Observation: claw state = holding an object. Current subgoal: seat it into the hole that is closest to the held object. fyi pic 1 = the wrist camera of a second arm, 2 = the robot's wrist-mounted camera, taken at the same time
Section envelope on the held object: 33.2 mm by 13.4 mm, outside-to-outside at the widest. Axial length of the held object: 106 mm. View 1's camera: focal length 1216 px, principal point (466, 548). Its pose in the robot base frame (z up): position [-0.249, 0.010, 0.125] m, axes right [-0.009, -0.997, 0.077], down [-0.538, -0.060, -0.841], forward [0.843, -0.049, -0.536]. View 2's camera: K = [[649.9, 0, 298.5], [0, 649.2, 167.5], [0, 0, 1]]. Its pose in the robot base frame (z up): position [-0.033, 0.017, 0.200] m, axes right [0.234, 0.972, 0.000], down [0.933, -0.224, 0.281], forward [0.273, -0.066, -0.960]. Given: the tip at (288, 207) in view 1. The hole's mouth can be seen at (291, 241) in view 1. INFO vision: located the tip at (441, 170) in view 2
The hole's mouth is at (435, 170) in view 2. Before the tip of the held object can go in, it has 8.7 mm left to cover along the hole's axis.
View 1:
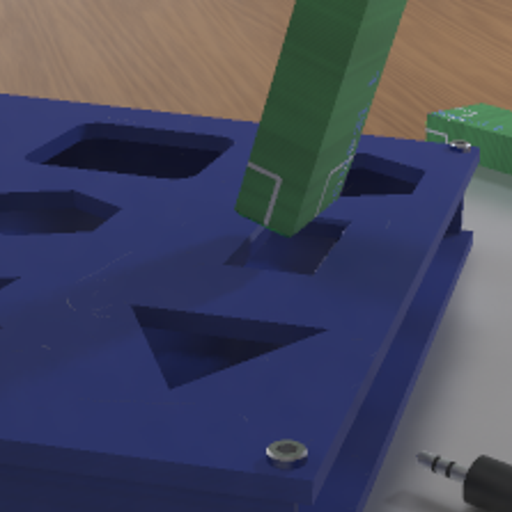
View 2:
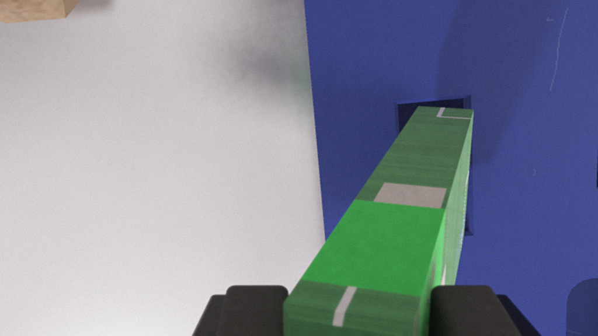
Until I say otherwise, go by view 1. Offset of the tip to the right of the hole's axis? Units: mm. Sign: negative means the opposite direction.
-0.7

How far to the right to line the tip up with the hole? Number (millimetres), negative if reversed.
0.7

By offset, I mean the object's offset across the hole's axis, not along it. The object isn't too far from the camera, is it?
No, it isn't.

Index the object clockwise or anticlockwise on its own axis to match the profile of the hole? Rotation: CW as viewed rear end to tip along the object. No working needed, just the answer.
Anticlockwise

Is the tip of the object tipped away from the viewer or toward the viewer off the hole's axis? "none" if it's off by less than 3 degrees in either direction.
Away

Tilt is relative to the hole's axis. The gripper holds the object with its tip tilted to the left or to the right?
The tip is tilted to the left.

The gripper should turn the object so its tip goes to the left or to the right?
So the tip goes to the right.
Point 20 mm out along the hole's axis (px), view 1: (291, 153)
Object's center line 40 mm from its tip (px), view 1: (344, 31)
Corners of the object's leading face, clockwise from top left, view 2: (422, 109), (469, 112), (460, 229), (416, 224)
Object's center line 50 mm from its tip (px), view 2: (414, 247)
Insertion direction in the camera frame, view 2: [0.00, -0.28, 0.96]
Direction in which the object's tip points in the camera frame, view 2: [0.30, -0.28, 0.91]
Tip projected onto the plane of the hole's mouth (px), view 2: (435, 161)
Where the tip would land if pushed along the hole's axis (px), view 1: (288, 245)

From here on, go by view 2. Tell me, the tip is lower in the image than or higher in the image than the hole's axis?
Higher

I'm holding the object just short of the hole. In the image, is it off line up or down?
up
